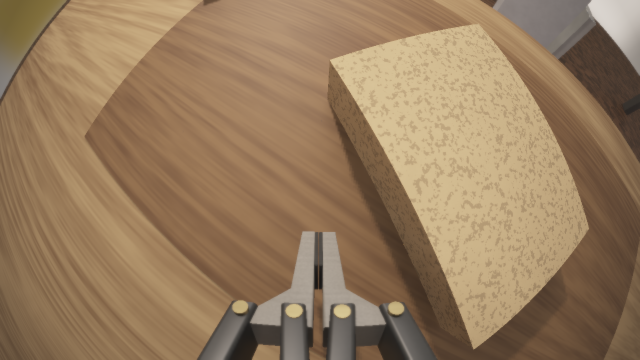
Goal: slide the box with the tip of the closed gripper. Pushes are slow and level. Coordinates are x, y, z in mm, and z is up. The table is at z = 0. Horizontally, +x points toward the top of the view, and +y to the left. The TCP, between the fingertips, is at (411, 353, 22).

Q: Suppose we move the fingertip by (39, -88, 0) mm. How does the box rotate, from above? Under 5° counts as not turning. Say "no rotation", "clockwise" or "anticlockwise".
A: no rotation

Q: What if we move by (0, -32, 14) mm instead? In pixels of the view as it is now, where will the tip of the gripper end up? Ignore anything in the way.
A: (405, 243)

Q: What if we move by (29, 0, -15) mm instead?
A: (318, 182)
